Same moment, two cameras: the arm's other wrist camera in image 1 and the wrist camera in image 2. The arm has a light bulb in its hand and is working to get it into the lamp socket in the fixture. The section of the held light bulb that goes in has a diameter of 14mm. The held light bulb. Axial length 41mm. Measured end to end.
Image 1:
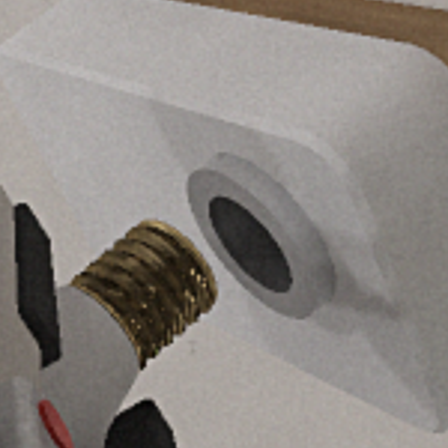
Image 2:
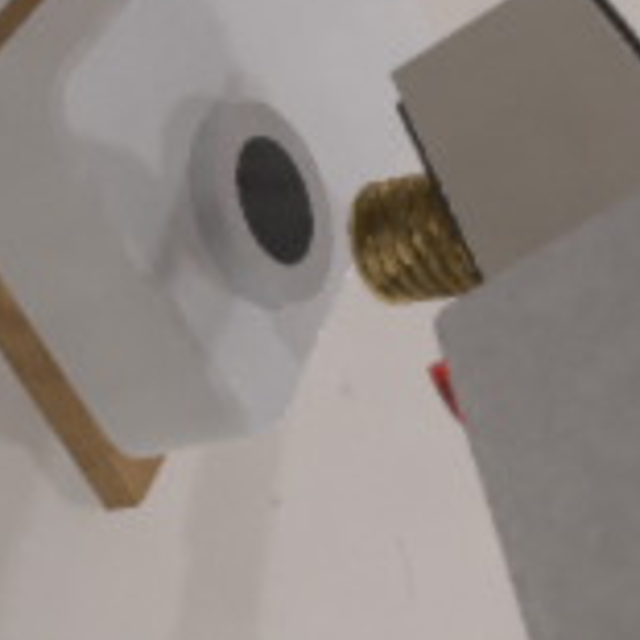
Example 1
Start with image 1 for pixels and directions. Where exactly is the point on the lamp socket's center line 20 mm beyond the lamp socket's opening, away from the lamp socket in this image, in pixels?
(132, 339)
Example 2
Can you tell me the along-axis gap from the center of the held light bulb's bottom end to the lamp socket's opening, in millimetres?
11 mm
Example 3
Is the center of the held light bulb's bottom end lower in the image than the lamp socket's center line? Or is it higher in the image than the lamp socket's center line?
higher
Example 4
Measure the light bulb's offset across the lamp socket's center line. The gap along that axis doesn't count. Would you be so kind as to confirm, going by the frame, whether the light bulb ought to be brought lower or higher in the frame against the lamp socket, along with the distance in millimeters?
Lower, 4 mm
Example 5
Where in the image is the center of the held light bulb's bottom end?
(178, 262)
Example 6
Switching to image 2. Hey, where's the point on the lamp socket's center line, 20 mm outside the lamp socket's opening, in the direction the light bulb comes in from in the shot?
(427, 155)
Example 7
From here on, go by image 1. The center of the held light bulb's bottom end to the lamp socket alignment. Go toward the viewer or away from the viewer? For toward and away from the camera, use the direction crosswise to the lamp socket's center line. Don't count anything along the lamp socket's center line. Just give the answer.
away
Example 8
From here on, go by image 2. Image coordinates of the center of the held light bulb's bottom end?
(381, 243)
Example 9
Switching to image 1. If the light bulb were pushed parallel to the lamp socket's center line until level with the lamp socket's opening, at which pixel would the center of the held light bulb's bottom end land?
(246, 208)
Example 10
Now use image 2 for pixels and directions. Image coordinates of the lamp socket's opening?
(275, 199)
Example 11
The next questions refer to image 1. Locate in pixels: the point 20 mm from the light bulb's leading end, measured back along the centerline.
(60, 364)
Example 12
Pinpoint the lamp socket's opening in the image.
(249, 245)
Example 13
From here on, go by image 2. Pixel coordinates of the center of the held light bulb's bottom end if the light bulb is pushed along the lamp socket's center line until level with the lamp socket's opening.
(296, 265)
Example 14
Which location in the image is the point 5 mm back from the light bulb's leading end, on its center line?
(420, 237)
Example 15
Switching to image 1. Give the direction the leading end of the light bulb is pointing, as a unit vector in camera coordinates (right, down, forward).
[0.72, -0.61, 0.34]
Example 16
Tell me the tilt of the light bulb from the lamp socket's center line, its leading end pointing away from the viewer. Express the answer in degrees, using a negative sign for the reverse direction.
6
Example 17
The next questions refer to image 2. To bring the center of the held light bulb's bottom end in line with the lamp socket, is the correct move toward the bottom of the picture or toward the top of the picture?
up
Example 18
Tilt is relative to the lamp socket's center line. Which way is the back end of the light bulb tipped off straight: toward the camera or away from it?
The back end is tipped toward the camera.
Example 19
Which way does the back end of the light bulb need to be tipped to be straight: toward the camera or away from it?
The back end needs to be tipped away from the camera.
